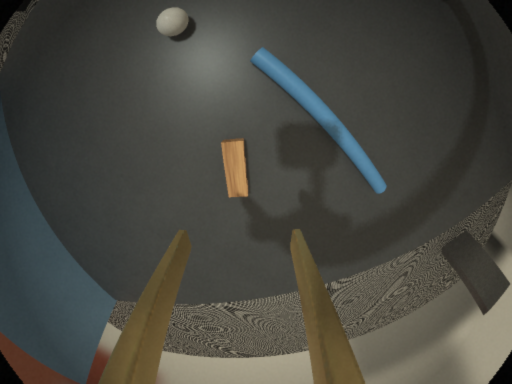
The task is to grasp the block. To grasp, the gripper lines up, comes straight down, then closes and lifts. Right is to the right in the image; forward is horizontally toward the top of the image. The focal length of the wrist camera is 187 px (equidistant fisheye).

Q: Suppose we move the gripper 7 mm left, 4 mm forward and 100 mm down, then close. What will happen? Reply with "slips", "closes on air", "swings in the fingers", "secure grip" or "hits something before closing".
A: secure grip

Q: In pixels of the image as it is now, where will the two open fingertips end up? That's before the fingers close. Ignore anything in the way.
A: (210, 168) and (268, 167)

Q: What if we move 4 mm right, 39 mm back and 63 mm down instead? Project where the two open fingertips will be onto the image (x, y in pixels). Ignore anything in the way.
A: (218, 223) and (280, 222)

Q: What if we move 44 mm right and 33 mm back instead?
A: (261, 273) and (342, 266)
